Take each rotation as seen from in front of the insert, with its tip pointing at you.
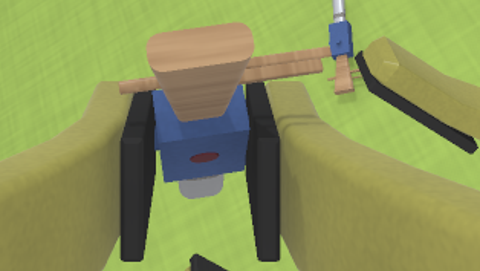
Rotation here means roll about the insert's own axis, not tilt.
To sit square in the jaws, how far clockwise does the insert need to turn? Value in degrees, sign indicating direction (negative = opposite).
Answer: -8
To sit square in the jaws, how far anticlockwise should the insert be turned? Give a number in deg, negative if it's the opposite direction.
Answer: 8
